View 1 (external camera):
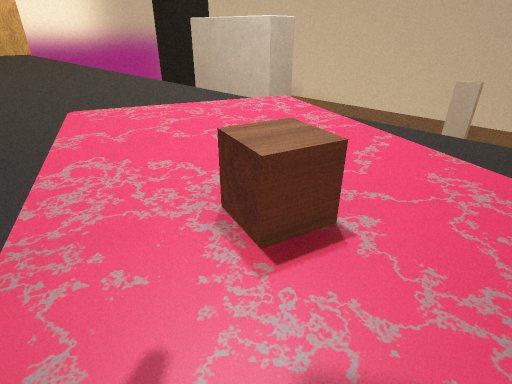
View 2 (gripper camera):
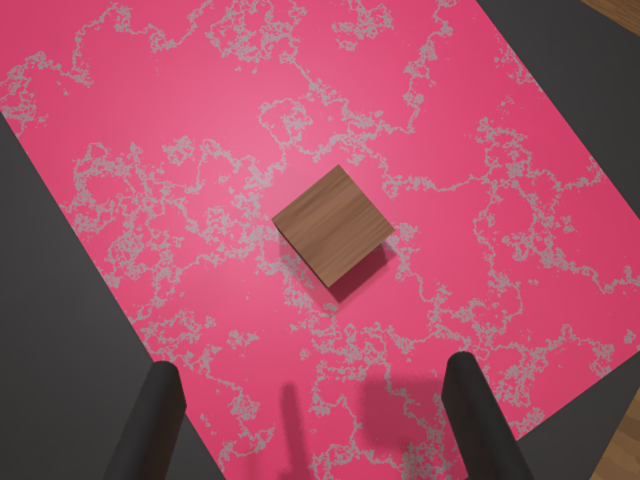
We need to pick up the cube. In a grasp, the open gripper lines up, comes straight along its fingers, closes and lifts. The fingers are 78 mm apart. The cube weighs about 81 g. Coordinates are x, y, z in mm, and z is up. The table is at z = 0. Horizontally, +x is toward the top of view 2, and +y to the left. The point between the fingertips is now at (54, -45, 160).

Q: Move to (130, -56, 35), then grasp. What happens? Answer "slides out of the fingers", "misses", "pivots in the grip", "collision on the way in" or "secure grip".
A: secure grip

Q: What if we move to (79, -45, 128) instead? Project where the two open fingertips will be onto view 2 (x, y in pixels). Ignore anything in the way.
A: (211, 295) and (414, 289)

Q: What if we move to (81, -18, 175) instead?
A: (71, 292) and (359, 284)

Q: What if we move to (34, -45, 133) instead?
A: (204, 423) and (421, 415)

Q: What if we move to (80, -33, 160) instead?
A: (150, 294) and (403, 287)
